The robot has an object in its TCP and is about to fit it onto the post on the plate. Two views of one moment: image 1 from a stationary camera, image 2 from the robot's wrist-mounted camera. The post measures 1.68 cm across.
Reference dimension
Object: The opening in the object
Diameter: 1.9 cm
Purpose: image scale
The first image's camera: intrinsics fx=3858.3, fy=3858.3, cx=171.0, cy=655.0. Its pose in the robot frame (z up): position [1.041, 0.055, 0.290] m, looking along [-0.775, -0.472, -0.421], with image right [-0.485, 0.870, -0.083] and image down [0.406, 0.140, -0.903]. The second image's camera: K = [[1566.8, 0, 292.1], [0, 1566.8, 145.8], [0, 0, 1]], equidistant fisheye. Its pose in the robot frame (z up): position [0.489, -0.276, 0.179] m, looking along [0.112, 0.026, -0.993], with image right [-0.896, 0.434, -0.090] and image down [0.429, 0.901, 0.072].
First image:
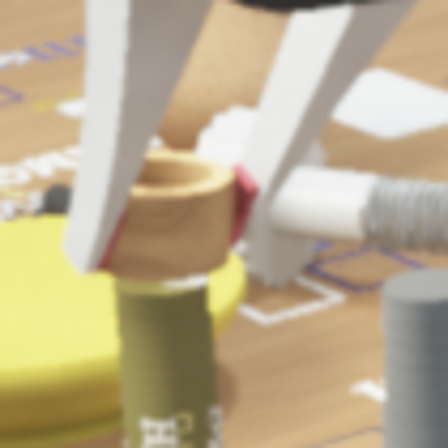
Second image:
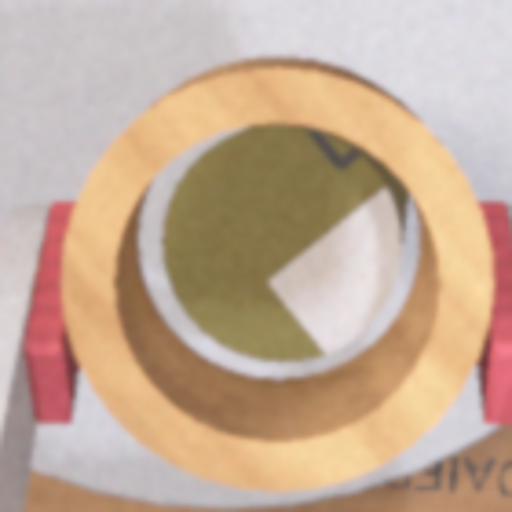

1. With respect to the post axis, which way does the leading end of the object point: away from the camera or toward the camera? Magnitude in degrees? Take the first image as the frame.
1° toward
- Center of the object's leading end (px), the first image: x=157, y=259
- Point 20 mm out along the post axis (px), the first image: x=150, y=166
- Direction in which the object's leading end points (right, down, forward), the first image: [-0.01, 0.92, 0.40]
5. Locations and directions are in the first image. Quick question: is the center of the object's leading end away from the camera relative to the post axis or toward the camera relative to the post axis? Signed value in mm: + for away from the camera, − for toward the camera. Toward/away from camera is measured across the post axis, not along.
0.6
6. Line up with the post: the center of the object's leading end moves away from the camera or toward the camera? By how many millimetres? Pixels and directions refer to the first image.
0.6 mm toward
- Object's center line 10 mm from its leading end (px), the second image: x=277, y=269
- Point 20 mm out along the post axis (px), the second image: x=246, y=291
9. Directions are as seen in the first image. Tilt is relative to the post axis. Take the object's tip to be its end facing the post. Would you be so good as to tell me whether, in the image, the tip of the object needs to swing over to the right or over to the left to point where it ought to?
It needs to swing 5° over to the right.
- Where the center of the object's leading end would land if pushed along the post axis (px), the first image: x=158, y=277
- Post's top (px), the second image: x=280, y=245
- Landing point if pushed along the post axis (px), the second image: x=283, y=236
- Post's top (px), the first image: x=160, y=278
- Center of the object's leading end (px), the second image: x=279, y=241
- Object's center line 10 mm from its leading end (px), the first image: x=157, y=203
